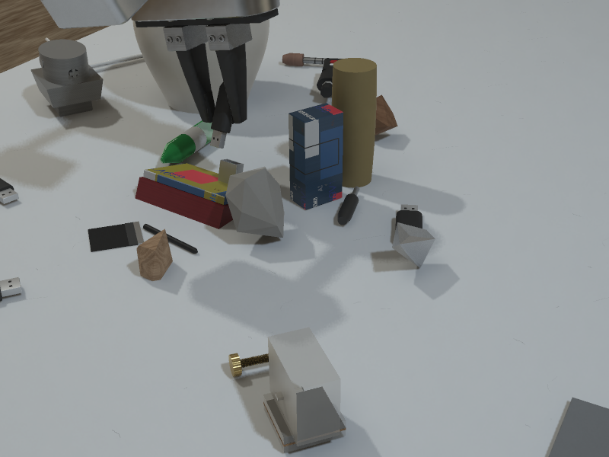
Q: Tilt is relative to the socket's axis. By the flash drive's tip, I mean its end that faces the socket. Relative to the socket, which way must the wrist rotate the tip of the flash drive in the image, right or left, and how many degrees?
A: Right, 5.1 degrees

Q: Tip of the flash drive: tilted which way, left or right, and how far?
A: 5.1° to the left

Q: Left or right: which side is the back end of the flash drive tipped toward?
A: Right

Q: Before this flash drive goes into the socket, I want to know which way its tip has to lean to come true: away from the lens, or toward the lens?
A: Away from the lens

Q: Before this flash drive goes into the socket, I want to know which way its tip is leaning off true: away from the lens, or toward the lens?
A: Toward the lens

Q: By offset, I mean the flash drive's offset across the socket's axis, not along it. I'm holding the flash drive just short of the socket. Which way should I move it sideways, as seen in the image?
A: Right.

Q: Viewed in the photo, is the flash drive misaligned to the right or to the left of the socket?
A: Left

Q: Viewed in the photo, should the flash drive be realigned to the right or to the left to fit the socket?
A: Right
